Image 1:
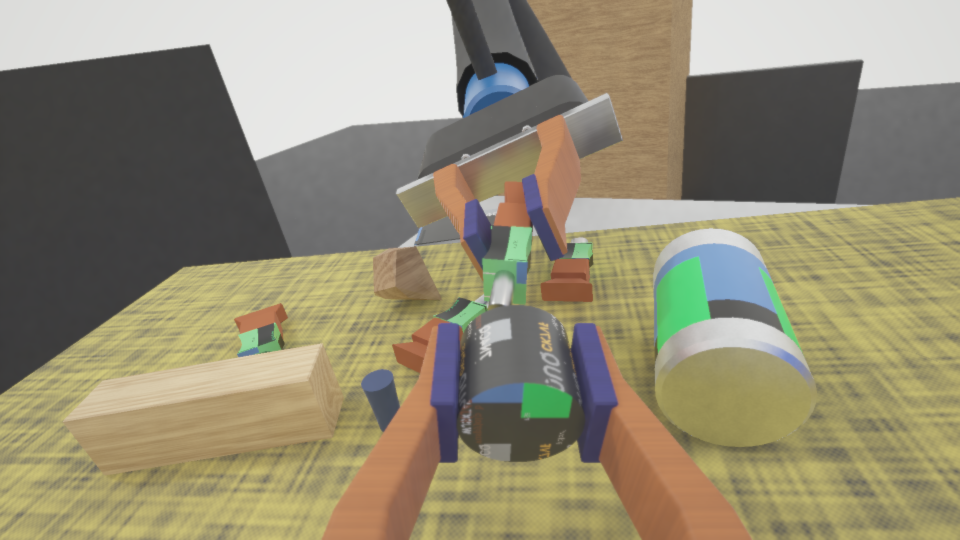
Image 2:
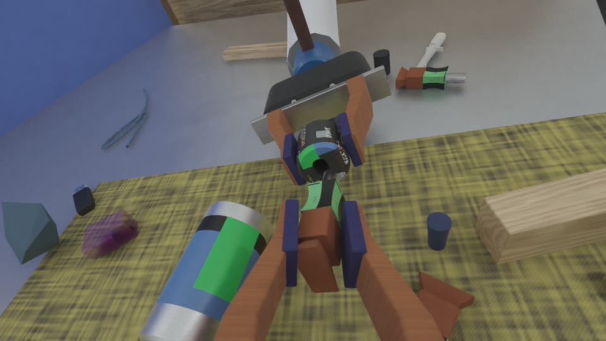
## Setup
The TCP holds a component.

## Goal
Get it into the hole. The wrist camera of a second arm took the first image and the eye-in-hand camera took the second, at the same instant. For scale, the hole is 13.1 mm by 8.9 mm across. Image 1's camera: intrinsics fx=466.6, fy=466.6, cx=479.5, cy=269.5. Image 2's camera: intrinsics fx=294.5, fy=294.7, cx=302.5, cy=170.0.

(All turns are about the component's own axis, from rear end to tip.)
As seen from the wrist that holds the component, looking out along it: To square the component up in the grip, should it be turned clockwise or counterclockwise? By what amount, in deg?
24.0 degrees clockwise
